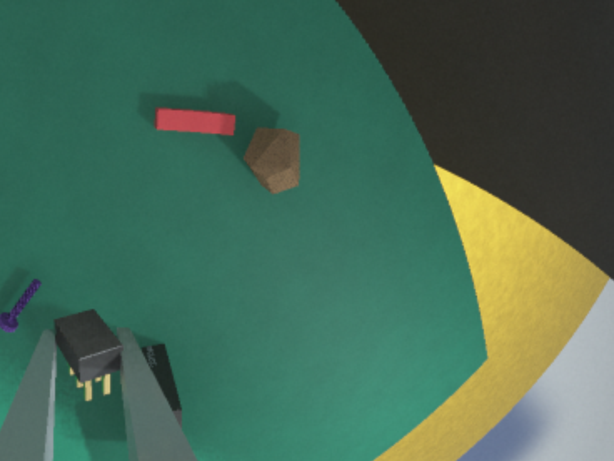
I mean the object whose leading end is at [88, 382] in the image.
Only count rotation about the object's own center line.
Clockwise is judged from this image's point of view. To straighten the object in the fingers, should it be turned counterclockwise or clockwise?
clockwise
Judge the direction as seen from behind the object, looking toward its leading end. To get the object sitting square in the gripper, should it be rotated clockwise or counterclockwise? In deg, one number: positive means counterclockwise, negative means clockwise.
-23
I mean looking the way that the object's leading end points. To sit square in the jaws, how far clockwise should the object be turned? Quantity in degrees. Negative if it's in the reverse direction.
23
